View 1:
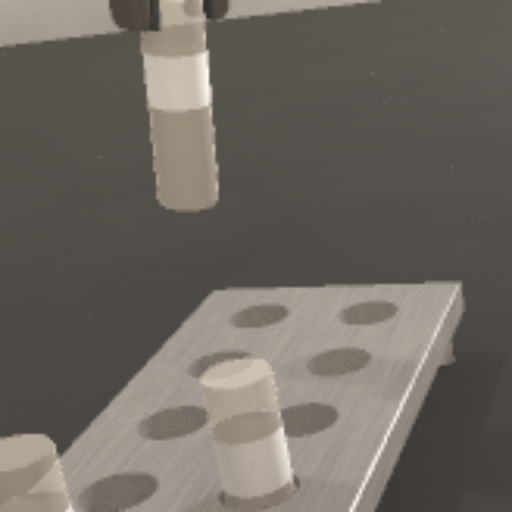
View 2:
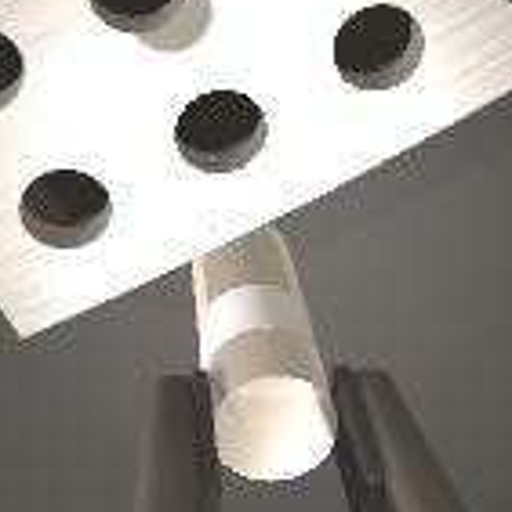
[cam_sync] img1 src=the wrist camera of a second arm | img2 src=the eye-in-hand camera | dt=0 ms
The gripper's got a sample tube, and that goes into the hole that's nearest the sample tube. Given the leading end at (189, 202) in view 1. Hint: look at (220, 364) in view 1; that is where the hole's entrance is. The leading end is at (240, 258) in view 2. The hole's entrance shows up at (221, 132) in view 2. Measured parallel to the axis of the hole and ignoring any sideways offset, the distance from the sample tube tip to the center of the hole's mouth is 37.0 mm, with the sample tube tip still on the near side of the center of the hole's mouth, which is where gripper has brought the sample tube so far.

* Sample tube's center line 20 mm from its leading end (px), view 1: (180, 109)
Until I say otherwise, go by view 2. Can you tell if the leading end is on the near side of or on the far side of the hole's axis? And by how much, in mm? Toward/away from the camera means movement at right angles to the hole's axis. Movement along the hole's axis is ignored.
0.7 mm to the far side
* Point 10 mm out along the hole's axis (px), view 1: (211, 323)
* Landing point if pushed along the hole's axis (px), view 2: (210, 139)
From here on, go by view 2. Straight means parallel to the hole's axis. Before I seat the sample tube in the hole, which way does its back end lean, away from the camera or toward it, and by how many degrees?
Toward the camera, by 7 degrees.
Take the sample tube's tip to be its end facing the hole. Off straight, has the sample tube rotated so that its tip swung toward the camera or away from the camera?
Away from the camera
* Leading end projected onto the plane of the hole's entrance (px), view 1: (222, 360)
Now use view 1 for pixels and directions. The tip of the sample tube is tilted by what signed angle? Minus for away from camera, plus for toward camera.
-3°
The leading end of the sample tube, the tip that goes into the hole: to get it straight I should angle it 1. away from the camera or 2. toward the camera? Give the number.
2
